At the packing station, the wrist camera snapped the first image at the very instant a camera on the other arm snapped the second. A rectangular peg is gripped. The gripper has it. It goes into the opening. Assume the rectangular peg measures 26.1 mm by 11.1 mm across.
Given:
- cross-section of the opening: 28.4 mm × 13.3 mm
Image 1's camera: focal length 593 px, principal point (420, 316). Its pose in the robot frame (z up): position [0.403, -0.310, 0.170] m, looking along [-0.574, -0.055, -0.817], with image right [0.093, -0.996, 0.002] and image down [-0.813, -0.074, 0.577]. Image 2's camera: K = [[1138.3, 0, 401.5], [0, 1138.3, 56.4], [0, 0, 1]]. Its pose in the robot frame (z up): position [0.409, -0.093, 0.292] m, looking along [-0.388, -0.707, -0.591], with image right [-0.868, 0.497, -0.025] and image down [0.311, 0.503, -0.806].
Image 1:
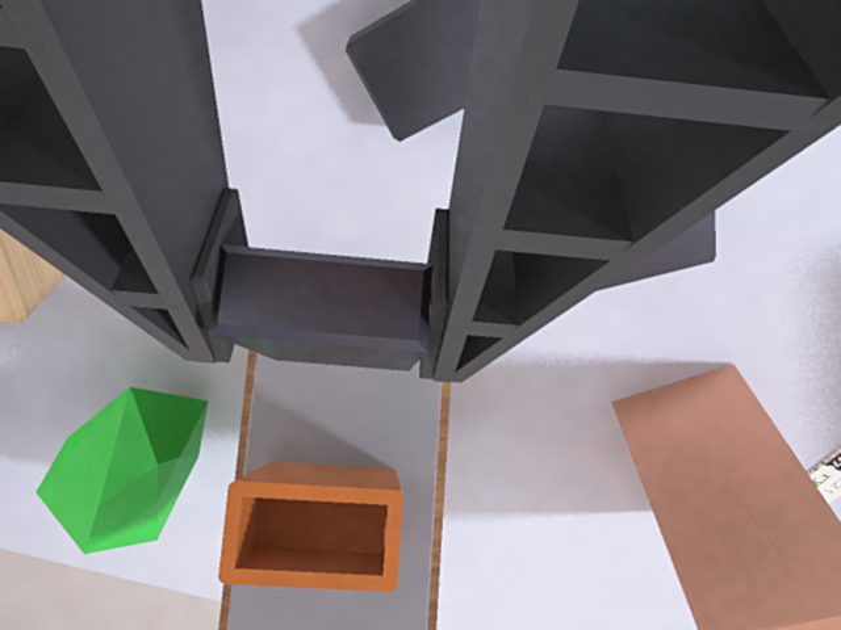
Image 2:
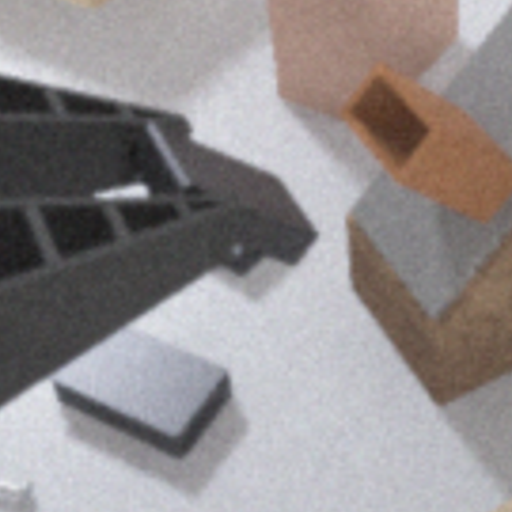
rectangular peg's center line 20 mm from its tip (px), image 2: (236, 200)
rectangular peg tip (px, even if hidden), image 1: (345, 338)
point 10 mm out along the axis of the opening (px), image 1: (306, 548)
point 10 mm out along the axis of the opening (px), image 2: (364, 107)
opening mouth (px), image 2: (388, 120)
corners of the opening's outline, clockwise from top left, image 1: (242, 496), (388, 504), (383, 576), (234, 568)
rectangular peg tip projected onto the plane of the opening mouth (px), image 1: (346, 339)
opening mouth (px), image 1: (312, 536)
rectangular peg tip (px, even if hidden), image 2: (290, 221)

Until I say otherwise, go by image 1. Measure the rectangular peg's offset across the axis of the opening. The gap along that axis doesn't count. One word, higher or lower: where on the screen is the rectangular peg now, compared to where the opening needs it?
higher
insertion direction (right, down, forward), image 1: [-0.07, 0.14, 0.99]
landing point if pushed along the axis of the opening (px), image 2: (295, 223)
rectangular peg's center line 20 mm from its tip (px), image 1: (338, 326)

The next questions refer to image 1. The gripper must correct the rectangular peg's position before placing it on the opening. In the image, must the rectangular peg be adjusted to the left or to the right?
To the left

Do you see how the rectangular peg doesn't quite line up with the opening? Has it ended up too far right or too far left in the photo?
It's ended up too far right.

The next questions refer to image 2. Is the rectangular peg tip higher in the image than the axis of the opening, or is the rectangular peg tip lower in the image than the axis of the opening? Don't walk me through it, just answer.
lower

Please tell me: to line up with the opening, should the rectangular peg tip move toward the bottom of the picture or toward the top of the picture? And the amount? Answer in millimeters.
35.3 mm up
